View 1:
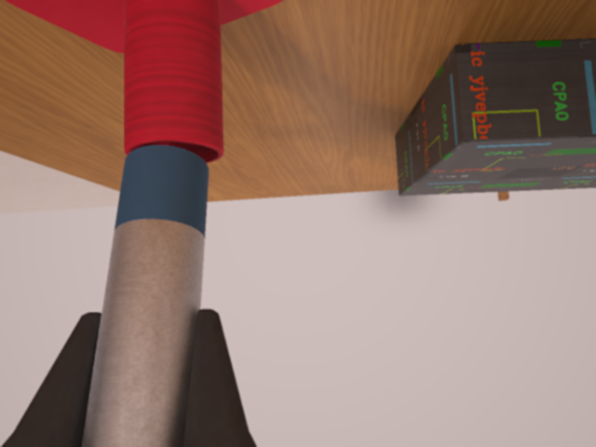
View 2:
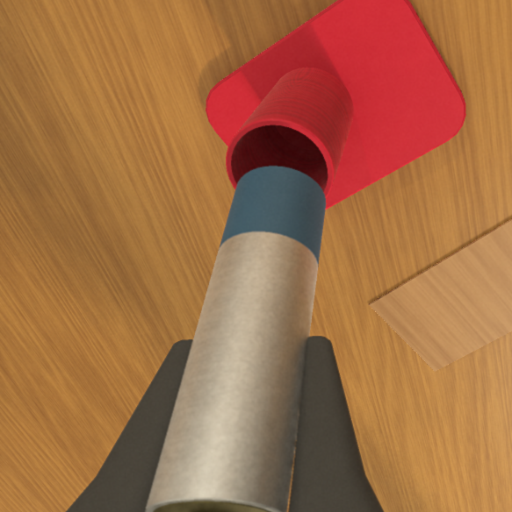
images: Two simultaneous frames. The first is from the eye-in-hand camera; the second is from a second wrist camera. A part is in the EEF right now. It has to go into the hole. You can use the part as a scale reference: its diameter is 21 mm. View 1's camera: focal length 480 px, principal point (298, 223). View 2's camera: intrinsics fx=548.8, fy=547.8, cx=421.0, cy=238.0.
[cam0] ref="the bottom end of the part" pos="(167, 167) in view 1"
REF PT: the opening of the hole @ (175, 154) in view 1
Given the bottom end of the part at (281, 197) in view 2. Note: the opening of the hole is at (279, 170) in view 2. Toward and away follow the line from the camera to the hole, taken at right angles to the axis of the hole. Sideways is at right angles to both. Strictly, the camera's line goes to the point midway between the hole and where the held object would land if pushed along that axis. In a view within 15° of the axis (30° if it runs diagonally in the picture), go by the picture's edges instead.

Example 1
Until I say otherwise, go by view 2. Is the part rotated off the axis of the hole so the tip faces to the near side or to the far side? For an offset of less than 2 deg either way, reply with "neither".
Near side
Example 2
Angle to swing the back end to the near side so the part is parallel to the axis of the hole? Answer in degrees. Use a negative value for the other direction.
15
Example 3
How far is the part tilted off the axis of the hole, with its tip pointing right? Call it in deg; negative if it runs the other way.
-10
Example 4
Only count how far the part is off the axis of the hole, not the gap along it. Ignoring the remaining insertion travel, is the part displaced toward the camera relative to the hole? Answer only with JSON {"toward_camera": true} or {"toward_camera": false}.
{"toward_camera": false}
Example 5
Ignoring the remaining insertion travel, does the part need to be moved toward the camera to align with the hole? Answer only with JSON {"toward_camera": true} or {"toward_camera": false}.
{"toward_camera": true}
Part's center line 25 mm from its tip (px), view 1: (158, 258)
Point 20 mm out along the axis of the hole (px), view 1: (176, 228)
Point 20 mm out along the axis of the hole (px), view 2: (258, 210)
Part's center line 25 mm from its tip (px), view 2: (264, 283)
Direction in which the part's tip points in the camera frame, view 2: [-0.02, -0.76, 0.65]
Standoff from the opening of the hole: 4.5 mm
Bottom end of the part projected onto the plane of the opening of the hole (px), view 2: (285, 189)
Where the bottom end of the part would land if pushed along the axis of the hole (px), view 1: (167, 149)
